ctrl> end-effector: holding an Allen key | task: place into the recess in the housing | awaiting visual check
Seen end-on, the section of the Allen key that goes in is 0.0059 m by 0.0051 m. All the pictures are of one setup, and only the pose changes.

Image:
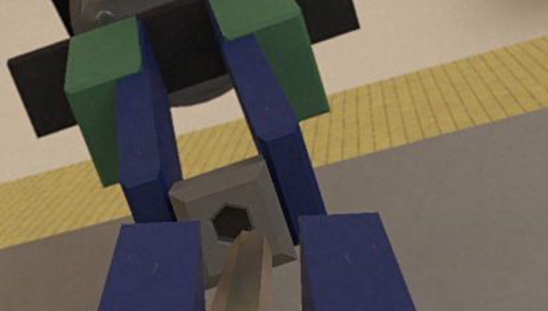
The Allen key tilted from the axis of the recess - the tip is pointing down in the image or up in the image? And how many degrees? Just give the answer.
1° up

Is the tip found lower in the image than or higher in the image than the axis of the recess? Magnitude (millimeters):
0.6 mm lower

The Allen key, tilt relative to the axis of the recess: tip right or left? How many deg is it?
3° right
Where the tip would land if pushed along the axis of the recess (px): (246, 228)
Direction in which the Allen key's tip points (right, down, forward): [0.06, -0.11, 0.99]

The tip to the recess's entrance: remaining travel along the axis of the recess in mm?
Can't tell exactly when looking along the axis: probably 17 to 36 mm. A side view would settle it.

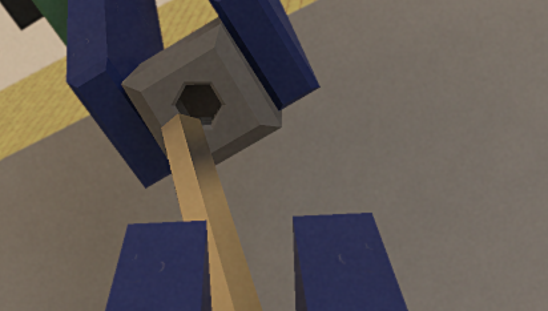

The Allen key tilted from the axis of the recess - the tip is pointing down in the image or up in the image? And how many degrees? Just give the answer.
12° up

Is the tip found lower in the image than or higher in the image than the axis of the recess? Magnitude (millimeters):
2.0 mm lower

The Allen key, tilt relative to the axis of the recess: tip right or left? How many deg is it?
11° left
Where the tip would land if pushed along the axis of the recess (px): (188, 119)
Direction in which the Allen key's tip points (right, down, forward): [-0.13, -0.45, 0.88]

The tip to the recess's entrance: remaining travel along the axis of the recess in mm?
Can't tell exactly when looking along the axis: probably 2 to 19 mm. A side view would settle it.

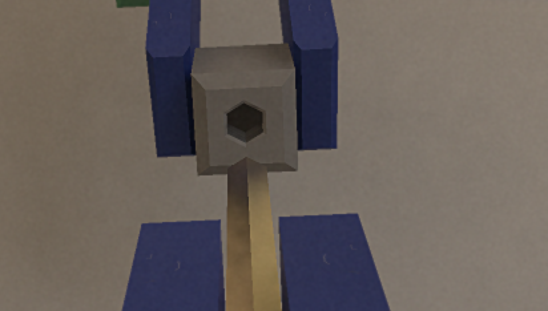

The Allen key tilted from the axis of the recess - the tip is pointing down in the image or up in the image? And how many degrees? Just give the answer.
0°

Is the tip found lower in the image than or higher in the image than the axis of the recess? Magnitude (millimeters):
0.0 mm

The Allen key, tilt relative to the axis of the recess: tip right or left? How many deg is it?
0°
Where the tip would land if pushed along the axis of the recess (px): (244, 123)
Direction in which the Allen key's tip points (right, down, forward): [0.02, -0.32, 0.95]

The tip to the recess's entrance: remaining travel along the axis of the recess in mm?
Can't tell exactly when looking along the axis: probably 20 to 38 mm. A side view would settle it.

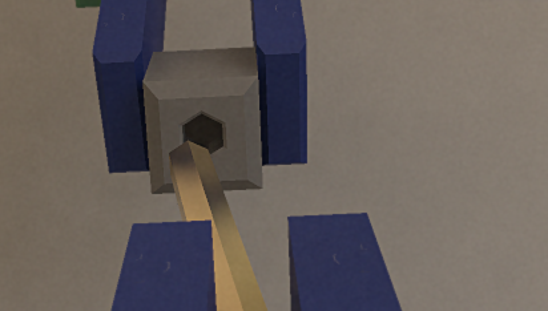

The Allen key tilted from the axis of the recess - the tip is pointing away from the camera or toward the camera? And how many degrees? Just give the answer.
2° toward

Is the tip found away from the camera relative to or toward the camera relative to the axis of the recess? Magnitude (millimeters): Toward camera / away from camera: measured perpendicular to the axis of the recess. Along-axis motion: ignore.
0.4 mm away

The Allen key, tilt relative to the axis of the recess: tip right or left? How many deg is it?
8° left
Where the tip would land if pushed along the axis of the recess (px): (191, 138)
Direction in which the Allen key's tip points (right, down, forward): [-0.12, -0.37, 0.92]
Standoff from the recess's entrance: 11.1 mm
